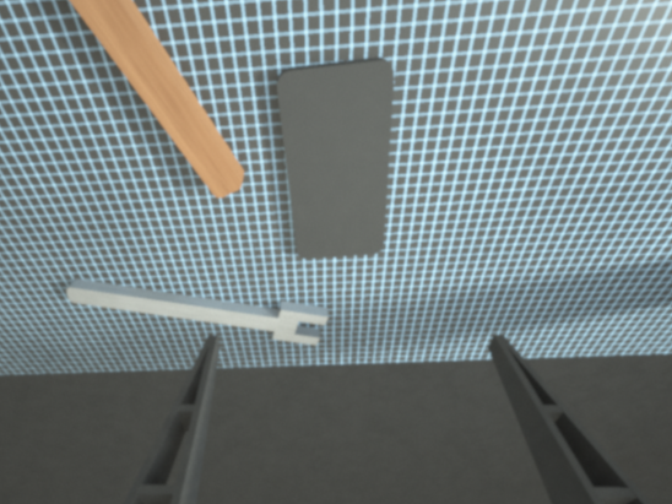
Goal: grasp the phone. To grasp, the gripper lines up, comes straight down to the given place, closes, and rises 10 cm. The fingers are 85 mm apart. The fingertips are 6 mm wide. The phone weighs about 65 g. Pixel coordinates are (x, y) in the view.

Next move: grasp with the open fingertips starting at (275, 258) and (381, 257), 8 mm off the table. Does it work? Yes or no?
No
